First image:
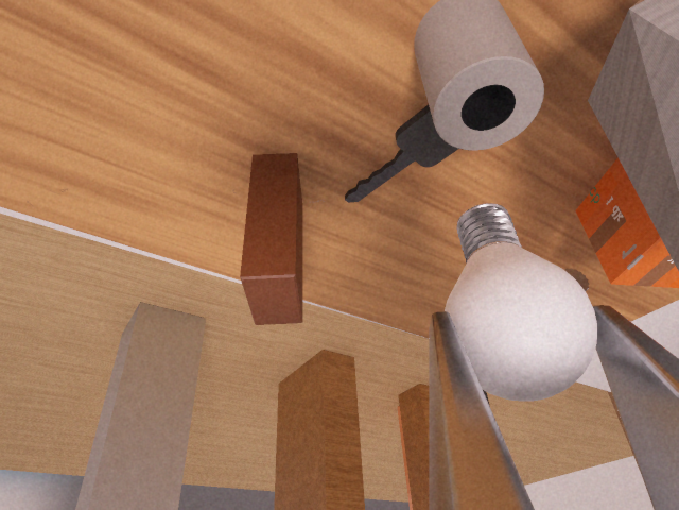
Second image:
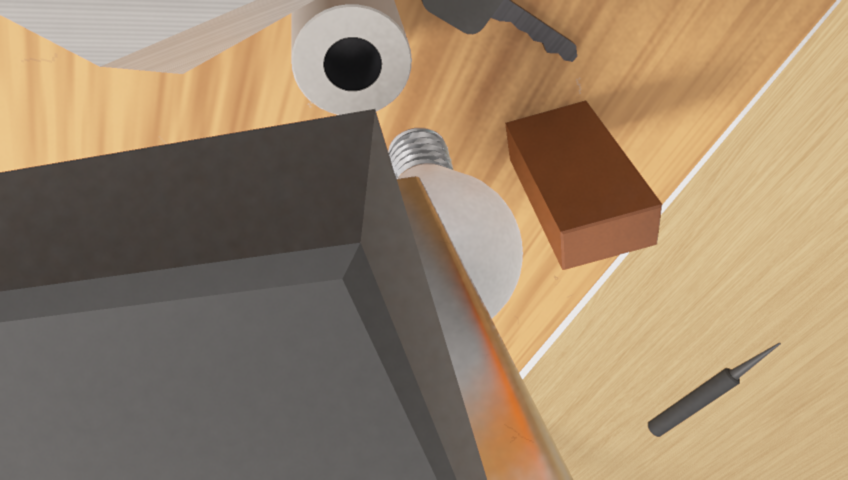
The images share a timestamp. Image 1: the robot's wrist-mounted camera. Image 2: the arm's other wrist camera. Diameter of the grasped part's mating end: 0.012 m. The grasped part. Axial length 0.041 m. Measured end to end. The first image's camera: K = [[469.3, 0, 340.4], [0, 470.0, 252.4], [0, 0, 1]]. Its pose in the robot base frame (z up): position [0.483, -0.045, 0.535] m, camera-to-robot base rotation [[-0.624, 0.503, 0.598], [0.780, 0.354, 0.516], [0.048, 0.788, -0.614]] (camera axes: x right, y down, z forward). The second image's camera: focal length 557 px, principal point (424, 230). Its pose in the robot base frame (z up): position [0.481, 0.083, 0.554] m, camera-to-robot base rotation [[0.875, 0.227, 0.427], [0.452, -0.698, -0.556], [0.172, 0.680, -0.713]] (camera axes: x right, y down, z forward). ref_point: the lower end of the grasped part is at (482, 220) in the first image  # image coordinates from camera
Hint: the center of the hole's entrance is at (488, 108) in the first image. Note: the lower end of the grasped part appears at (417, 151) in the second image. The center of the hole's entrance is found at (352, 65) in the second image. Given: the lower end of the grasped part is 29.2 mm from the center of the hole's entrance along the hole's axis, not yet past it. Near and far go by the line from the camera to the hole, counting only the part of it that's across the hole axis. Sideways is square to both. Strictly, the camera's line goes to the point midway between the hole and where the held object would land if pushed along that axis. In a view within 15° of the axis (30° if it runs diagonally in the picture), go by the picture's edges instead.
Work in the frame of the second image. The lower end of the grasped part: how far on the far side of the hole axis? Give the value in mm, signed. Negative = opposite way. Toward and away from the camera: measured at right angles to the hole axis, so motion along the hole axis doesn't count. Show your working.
The second image: leading end at (417, 151), hole at (352, 65)
The first image: leading end at (482, 220), hole at (488, 108)
Let g be the gap along the axis, d the offset away from the second image's camera, and s the offset to the right in the second image
s ≈ 9.2 mm
In the second image it looks 17.7 mm out along the axis: 0.45 g + 0.89 d - 0.07 s = 17.7
In the first image it looks 22.1 mm out along the axis: 0.64 g - 0.43 d + 0.64 s = 22.1
Solving: g = 29.2 mm, d = 5.8 mm
Final answer: +5.8

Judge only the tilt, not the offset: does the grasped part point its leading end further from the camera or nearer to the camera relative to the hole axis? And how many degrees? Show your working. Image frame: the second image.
If it were straight, the grasped part would be seen about 37° from end-on
It's seen about 37° from end-on
Its tail end leans 37 - 37 = 0°
Final answer: 0°

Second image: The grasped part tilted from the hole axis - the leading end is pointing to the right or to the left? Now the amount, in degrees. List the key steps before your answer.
Leading end at (417, 151)
10 mm back along its center line: (424, 183)
If it were straight, that would be at (426, 182)
The difference has a component of 2.2 px to the left
At about 5.44 px/mm, that's 2.2 / 5.44 = 0.4 mm
Its tail end leans asin(0.4 / 10) = 2° that way, so its leading end points to the right
Final answer: 2° right
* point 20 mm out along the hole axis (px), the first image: (509, 162)
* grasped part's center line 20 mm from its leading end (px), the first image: (505, 293)
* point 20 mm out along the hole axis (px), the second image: (360, 111)
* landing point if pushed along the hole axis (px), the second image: (396, 78)
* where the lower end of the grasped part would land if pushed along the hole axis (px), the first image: (456, 138)
